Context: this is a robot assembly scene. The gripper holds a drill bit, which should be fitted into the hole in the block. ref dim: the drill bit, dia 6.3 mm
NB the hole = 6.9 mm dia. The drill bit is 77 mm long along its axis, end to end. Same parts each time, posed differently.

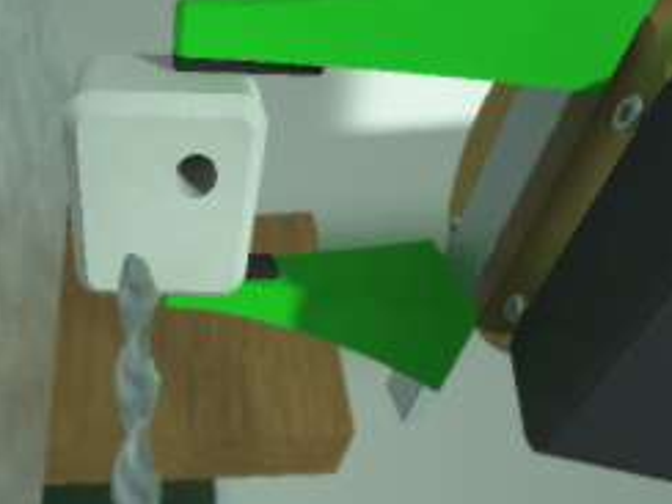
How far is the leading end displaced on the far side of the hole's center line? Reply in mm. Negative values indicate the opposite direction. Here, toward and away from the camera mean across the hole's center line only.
+7

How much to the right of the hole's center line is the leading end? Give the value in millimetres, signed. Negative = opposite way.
-9
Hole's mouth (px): (195, 176)
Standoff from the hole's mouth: 15 mm

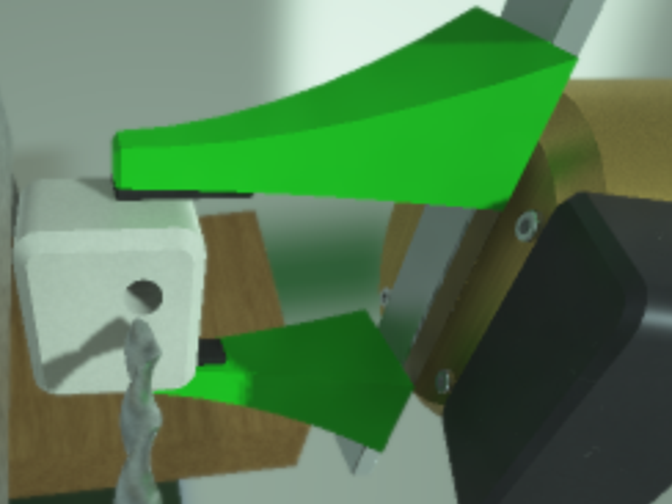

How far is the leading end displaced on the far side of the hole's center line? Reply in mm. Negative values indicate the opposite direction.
+4

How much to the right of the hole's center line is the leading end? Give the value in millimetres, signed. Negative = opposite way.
-1
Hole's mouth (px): (143, 298)
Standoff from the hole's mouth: 4 mm

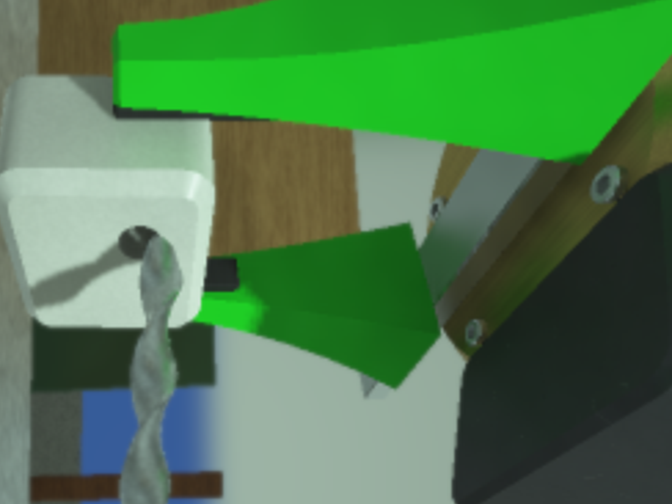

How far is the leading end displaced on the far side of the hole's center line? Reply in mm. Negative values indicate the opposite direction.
-2

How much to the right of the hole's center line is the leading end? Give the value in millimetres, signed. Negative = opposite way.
+3
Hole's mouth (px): (140, 243)
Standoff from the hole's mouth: 3 mm
